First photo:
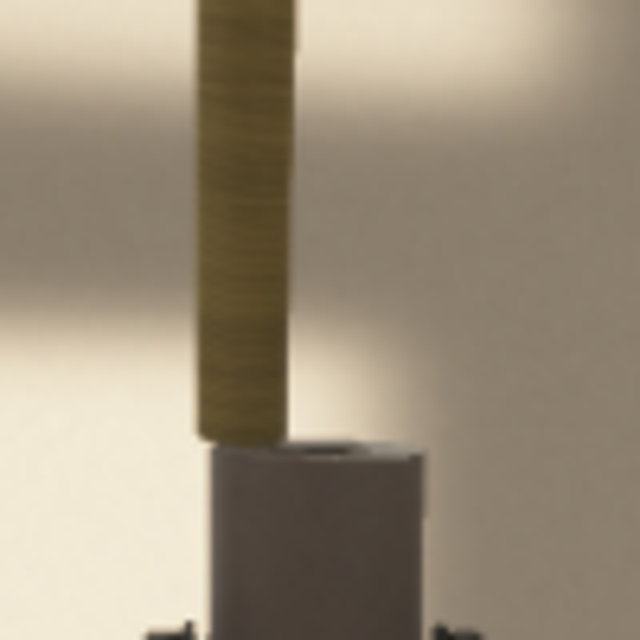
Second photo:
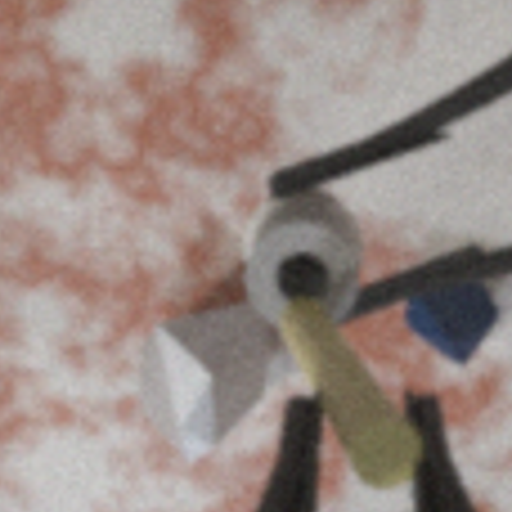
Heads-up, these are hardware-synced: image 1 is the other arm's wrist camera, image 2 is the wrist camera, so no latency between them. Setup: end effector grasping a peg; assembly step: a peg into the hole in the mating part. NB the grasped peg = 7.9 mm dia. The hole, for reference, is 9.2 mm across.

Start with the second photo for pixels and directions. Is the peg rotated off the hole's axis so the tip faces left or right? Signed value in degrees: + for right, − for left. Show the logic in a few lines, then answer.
Tip at (303, 321)
50 mm back along its center line: (360, 412)
If it were straight, that would be at (299, 445)
The difference has a component of 58.9 px right
At about 8.26 px/mm, that's 58.9 / 8.26 = 7.1 mm
Its rear end leans asin(7.1 / 50) = 8° that way, so its tip points left
Answer: -8
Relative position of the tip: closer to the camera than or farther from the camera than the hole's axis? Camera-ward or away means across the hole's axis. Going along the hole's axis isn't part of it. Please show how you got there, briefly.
The second photo: tip at (303, 321), hole at (303, 278)
The first photo: tip at (240, 434), hole at (316, 448)
Let g be the gap along the axis, d the offset away from the second photo's camera, and s the offset to the right in the second photo
s ≈ 0.2 mm
In the second photo it looks 7.0 mm out along the axis: 0.26 g + 0.97 d = 7.0
In the first photo it looks 1.0 mm out along the axis: 1.0 g + 0.03 d - 0.09 s = 1.0
Solving: g = 0.8 mm, d = 7.0 mm
Answer: Farther
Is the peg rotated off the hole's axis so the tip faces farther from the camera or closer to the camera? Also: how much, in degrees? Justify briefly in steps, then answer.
Tip at (303, 321)
50 mm back along its center line: (360, 412)
If it were straight, that would be at (299, 445)
The difference has a component of 32.3 px closer to the camera
At about 7.49 px/mm, that's 32.3 / 7.49 = 4.3 mm
Its rear end leans asin(4.3 / 50) = 5° that way, so its tip points farther from the camera
Answer: Farther, 5°
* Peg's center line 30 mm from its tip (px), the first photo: (245, 65)
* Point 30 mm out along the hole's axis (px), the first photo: (319, 79)
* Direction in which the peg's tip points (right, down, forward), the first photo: [-0.07, 0.92, 0.38]
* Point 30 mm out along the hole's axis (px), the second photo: (301, 335)
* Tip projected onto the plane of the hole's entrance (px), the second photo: (303, 319)
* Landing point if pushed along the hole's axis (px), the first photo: (241, 444)
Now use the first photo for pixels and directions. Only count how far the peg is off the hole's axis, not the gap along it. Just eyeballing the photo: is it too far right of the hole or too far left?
It's too far left.
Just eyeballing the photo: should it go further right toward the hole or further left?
It should go further right.
